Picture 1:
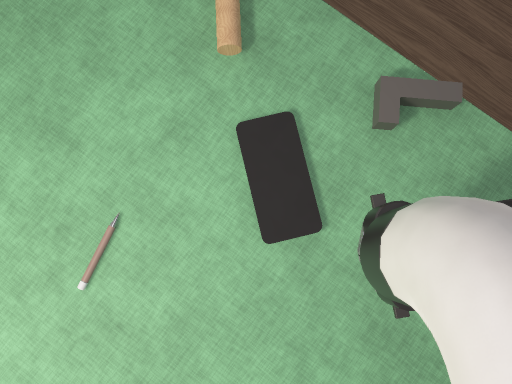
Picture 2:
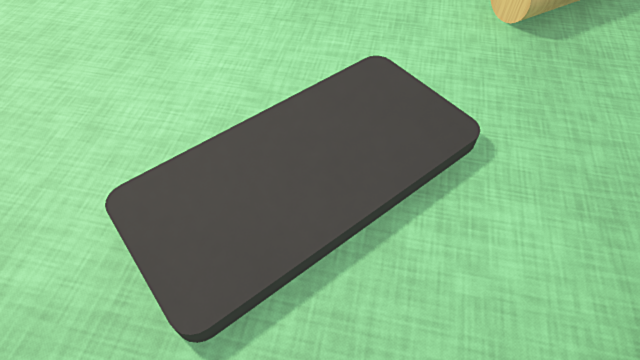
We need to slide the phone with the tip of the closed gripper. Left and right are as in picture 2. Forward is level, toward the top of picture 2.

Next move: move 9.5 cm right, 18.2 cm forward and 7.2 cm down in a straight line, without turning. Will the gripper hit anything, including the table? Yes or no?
No
